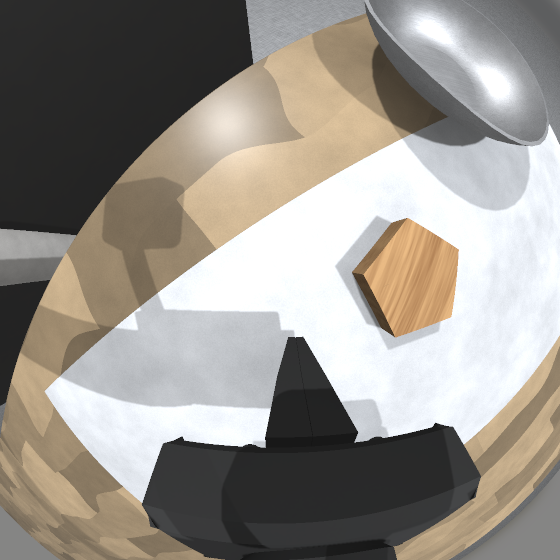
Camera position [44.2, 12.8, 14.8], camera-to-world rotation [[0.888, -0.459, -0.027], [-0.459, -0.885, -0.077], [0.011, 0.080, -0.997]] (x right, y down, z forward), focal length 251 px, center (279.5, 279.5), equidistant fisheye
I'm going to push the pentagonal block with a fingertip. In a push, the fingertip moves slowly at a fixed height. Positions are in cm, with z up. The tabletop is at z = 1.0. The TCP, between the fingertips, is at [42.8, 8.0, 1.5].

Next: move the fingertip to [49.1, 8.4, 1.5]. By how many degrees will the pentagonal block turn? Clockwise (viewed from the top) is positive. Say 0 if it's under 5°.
0

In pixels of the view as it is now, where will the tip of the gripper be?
[389, 290]

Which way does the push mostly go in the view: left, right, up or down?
right

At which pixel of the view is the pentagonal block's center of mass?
[410, 278]

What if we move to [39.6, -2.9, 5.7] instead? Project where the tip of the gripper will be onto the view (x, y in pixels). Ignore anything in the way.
[329, 521]

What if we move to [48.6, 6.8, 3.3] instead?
[405, 326]

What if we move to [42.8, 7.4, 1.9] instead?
[300, 359]

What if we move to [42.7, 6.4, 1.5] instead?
[306, 371]

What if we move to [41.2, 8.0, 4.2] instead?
[268, 382]
